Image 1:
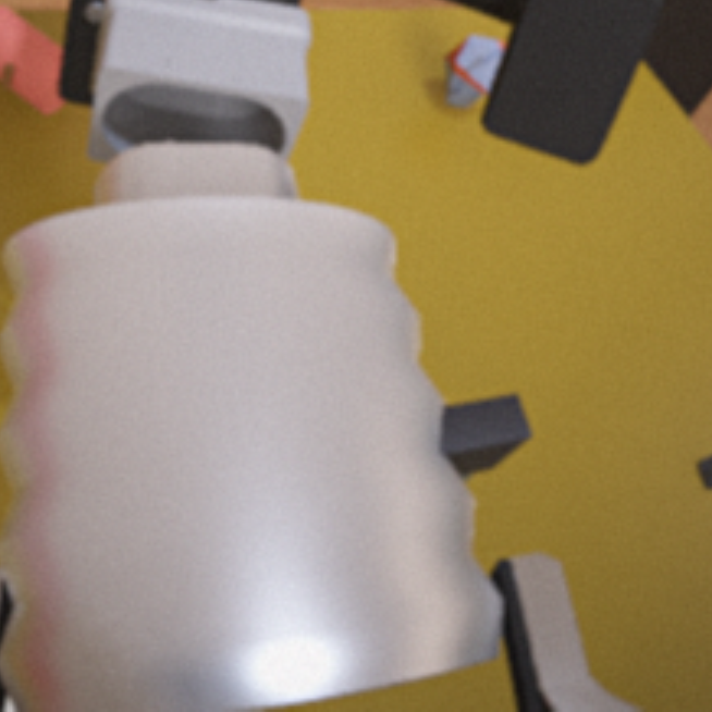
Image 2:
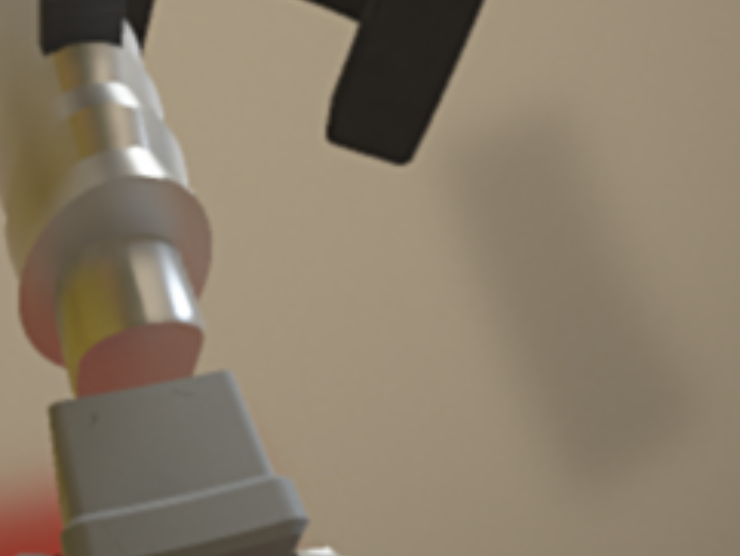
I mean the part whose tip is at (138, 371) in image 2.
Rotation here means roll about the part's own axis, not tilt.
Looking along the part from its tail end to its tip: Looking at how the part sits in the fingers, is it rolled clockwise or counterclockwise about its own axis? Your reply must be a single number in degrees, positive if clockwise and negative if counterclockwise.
9.6
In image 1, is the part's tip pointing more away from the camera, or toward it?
away
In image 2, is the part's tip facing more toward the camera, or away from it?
toward
